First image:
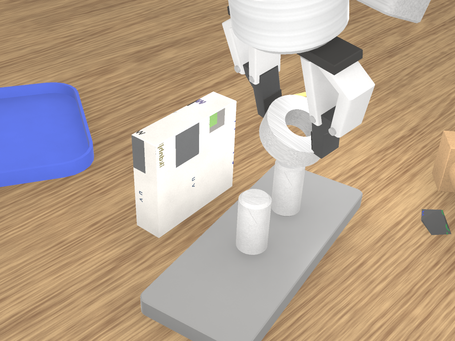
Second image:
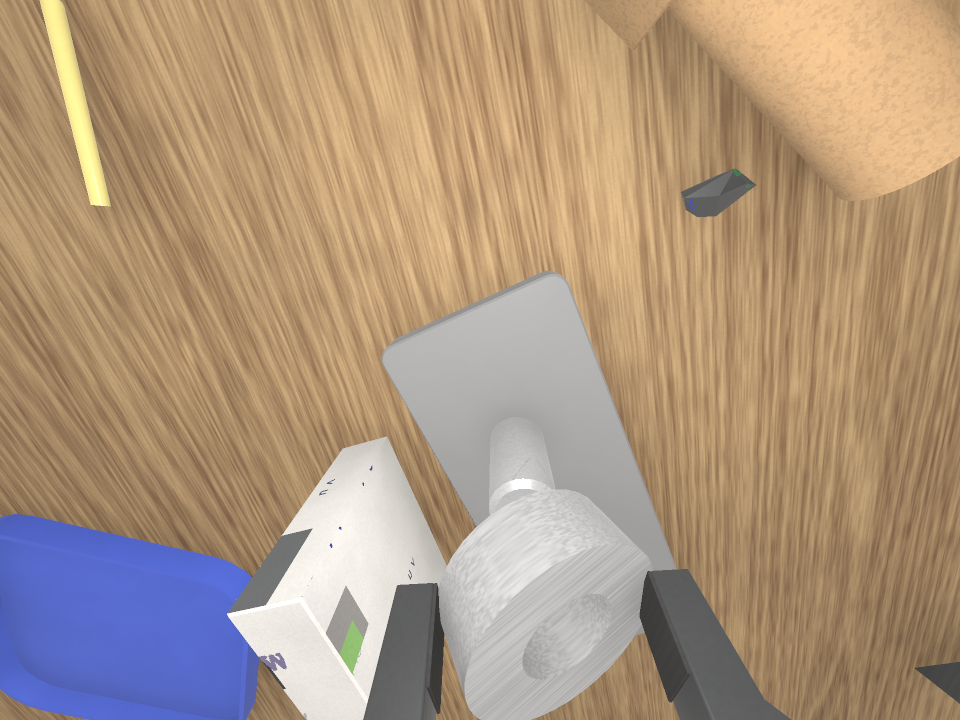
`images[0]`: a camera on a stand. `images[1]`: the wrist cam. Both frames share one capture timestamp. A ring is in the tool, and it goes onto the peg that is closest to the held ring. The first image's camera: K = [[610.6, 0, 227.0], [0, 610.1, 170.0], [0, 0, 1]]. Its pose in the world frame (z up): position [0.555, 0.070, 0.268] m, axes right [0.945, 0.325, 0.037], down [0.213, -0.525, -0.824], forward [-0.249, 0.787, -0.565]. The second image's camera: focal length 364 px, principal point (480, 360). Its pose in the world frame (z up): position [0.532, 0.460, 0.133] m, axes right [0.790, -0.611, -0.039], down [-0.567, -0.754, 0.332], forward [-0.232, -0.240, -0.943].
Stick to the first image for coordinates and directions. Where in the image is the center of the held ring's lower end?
(291, 138)

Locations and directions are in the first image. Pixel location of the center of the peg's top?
(290, 161)

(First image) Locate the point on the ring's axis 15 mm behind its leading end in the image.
(300, 124)

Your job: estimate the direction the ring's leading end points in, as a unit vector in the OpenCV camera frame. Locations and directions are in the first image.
[-0.26, 0.53, 0.81]

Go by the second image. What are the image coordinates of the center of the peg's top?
(524, 512)

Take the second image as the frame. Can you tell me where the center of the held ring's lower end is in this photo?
(526, 568)

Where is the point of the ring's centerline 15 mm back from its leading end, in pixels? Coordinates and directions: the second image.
(565, 630)

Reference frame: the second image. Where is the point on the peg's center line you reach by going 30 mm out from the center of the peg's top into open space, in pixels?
(535, 621)

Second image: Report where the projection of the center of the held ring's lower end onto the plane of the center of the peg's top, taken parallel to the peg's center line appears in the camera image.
(521, 513)

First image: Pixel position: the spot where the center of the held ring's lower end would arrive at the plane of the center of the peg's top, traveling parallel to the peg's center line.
(289, 161)

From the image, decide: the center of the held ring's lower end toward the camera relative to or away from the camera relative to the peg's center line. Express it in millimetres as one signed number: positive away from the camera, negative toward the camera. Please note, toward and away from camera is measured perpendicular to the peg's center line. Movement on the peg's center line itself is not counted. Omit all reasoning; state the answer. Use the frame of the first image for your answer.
0.3

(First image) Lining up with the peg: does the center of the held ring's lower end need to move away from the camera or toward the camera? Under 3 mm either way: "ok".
ok

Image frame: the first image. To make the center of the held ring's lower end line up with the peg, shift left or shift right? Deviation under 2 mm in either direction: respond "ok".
ok

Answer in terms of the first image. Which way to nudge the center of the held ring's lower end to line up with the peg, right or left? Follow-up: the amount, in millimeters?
right, 0.8 mm

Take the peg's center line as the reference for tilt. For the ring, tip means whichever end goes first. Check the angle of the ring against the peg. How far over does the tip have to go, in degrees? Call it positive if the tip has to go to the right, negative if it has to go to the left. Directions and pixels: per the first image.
+16°

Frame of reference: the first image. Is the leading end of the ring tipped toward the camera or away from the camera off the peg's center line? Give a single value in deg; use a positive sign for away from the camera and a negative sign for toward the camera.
20

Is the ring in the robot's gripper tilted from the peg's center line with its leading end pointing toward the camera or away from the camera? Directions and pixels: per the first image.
away
